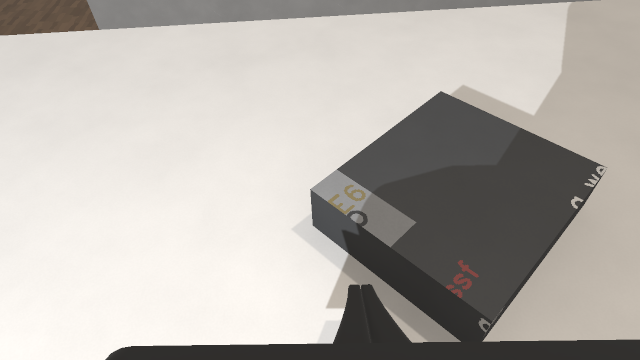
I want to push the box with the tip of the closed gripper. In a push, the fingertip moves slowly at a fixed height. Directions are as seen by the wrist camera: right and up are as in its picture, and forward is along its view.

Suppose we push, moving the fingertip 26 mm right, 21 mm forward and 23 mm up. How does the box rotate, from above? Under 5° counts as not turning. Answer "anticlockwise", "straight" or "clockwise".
straight

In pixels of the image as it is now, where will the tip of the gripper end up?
(421, 233)

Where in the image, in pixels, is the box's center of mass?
(454, 197)

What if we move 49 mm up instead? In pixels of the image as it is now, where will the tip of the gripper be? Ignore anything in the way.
(360, 166)

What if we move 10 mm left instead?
(330, 307)

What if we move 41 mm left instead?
(242, 307)

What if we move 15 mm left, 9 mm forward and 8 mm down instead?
(316, 322)

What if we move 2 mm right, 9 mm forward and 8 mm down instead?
(363, 322)
